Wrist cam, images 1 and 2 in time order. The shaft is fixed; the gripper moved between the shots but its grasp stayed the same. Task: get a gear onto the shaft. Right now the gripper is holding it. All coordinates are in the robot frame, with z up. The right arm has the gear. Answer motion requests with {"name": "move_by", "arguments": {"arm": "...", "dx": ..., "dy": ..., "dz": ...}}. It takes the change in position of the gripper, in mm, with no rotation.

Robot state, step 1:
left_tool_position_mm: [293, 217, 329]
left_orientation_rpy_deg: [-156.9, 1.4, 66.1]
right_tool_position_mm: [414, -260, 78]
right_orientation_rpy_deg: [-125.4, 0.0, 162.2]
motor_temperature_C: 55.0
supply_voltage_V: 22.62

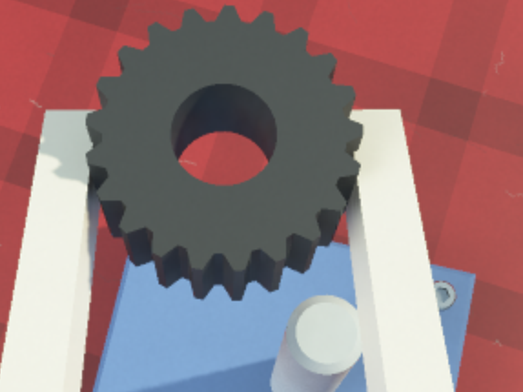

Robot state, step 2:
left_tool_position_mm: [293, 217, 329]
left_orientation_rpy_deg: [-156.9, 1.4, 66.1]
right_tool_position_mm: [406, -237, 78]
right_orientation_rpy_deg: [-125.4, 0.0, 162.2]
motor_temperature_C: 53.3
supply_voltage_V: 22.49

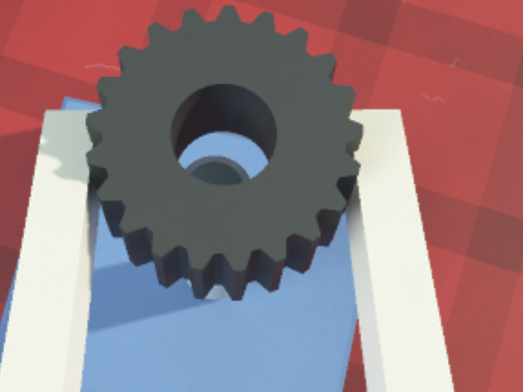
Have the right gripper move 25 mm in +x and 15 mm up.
{"name": "move_by", "arguments": {"arm": "right", "dx": 25, "dy": 0, "dz": 15}}
